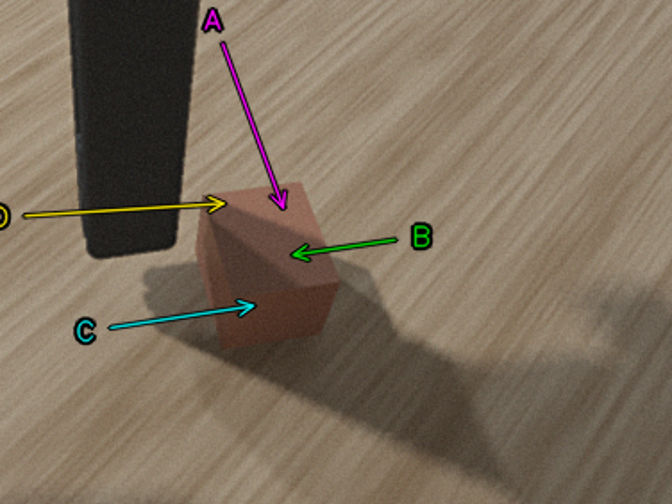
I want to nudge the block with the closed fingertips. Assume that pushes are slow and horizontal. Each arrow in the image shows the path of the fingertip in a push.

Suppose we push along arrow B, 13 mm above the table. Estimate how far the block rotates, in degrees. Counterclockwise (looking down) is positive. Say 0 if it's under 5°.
0

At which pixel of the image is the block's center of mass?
(261, 265)

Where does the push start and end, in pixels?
From (395, 239) to (293, 254)
